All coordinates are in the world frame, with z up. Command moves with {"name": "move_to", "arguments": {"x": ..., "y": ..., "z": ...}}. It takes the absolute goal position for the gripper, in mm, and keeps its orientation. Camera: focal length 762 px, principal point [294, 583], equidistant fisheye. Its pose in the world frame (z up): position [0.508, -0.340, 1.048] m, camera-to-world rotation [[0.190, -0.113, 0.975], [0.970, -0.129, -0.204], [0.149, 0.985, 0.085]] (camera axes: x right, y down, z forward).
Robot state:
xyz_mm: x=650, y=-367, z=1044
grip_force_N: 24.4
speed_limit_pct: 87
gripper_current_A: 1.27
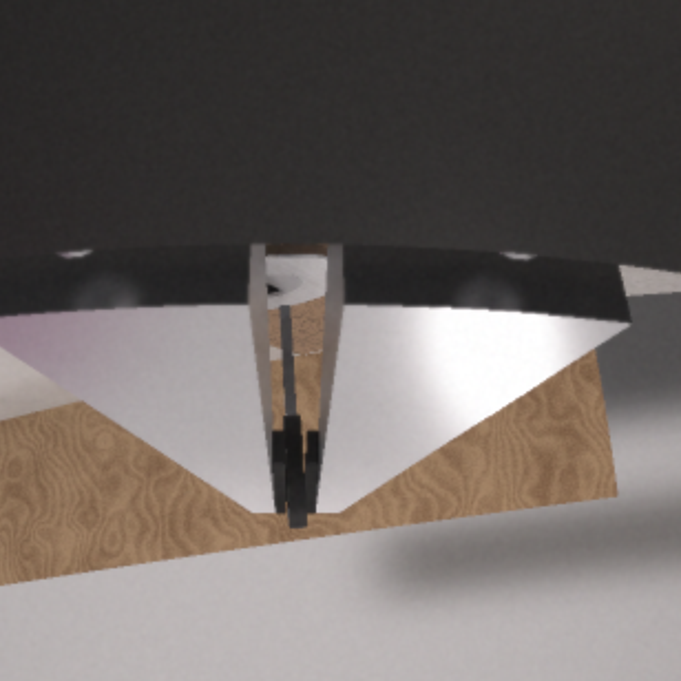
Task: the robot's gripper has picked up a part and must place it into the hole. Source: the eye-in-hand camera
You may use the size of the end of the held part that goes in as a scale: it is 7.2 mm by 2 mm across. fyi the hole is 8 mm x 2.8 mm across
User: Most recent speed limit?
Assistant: 87%

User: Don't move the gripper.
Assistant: {"name": "move_to", "arguments": {"x": 650, "y": -367, "z": 1044}}
